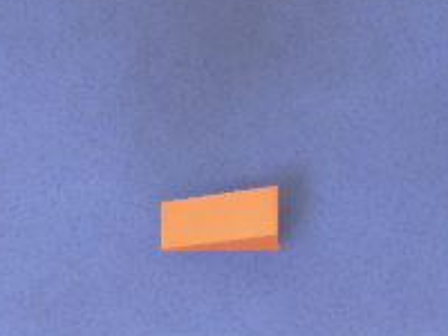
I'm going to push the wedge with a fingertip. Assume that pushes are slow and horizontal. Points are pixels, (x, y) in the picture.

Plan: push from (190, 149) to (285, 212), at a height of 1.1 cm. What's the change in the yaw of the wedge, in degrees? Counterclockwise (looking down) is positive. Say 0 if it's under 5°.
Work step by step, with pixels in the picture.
In the picture, it goes mostly right.
The center of mass is at (234, 221).
The push's line passes above the center of mass.
Pushing right, above the center of mass, turns it clockwise.
Answer: -19
